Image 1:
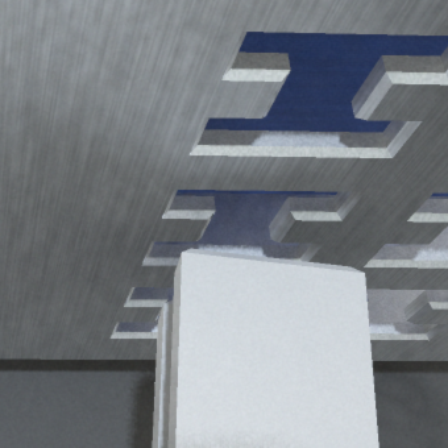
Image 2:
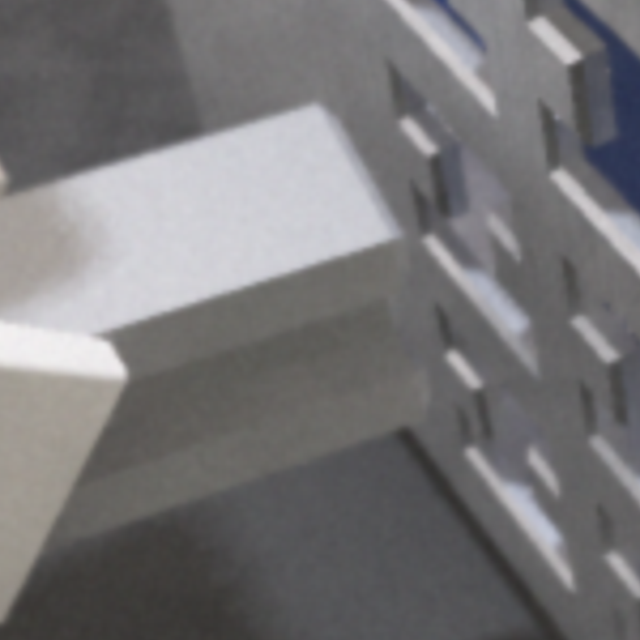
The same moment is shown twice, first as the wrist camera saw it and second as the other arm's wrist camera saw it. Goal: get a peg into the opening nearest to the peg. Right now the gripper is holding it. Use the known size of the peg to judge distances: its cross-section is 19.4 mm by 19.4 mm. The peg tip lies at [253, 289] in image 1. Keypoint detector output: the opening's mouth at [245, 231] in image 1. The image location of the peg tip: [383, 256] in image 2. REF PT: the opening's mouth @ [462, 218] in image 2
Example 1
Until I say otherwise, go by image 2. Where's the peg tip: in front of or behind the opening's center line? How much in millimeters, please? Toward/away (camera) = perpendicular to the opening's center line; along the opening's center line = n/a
0 mm
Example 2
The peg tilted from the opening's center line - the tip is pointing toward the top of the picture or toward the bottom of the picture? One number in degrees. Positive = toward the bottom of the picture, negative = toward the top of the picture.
7
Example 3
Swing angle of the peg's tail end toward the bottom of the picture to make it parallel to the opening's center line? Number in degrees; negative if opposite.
7
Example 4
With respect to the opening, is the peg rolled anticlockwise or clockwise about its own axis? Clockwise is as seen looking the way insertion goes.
Anticlockwise
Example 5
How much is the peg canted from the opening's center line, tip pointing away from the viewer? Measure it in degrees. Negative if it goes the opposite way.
-4
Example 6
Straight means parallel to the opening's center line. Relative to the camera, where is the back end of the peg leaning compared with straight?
Away from the camera
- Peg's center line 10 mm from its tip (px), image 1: [254, 373]
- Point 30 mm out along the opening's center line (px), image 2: [127, 376]
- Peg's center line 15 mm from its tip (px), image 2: [206, 314]
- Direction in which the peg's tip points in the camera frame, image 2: [0.91, -0.29, 0.30]
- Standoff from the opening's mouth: 7 mm
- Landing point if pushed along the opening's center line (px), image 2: [462, 219]
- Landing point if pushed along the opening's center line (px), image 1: [244, 231]
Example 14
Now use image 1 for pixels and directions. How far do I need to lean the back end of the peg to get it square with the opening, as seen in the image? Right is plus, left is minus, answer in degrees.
7°
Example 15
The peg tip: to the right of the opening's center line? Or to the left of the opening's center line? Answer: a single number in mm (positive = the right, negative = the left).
0
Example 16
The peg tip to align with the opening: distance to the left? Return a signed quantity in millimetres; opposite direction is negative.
0
